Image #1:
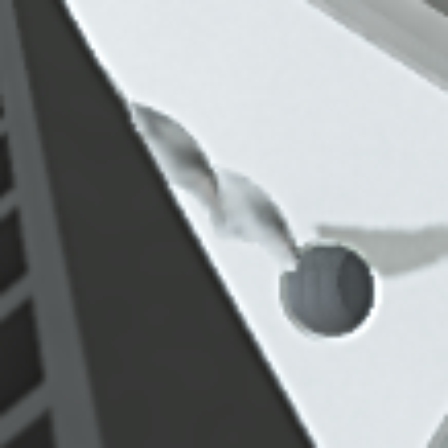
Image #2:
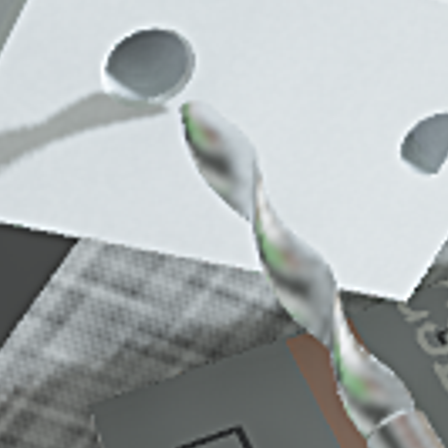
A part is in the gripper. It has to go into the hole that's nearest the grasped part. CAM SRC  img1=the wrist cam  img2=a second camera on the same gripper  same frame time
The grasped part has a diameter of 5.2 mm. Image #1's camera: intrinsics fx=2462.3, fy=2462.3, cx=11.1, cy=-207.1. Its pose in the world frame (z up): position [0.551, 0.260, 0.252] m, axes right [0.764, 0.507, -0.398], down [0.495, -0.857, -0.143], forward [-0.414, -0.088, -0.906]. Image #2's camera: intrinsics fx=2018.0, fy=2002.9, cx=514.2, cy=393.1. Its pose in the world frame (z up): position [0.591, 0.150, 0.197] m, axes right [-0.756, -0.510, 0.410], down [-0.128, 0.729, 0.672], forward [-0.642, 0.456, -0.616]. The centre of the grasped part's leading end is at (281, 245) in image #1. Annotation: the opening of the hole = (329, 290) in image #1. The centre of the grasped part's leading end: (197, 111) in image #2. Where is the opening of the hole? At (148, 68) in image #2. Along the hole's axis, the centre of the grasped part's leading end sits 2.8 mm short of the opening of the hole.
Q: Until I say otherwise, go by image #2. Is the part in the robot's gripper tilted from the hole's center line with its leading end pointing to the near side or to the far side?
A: near side

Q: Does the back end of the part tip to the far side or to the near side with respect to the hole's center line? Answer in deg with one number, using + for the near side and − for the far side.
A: -22

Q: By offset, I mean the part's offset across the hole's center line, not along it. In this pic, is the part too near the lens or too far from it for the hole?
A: Too far

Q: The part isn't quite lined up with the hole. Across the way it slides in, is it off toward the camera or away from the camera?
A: away

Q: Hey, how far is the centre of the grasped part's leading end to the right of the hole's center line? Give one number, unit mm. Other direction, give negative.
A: 1.9

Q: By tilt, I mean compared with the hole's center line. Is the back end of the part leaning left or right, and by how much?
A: Right, 3°

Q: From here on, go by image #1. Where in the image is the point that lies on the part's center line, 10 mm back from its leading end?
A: (224, 202)

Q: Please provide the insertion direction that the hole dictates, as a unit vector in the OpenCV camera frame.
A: [0.40, 0.14, 0.91]

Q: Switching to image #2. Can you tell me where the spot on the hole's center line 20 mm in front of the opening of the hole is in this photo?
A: (225, 214)

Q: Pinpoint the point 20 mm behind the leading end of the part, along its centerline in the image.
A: (313, 297)

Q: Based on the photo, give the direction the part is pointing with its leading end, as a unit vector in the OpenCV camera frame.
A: [-0.52, -0.81, 0.28]

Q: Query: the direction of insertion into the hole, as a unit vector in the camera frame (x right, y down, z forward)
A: [-0.41, -0.67, 0.62]

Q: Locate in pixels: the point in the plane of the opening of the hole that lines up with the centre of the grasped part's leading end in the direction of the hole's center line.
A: (186, 92)

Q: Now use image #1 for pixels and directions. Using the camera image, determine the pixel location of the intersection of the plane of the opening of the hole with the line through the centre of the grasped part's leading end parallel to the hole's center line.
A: (292, 244)

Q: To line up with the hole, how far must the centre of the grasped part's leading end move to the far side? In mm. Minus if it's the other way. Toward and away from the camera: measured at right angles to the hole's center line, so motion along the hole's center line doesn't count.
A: -2.5

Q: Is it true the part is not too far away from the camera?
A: No
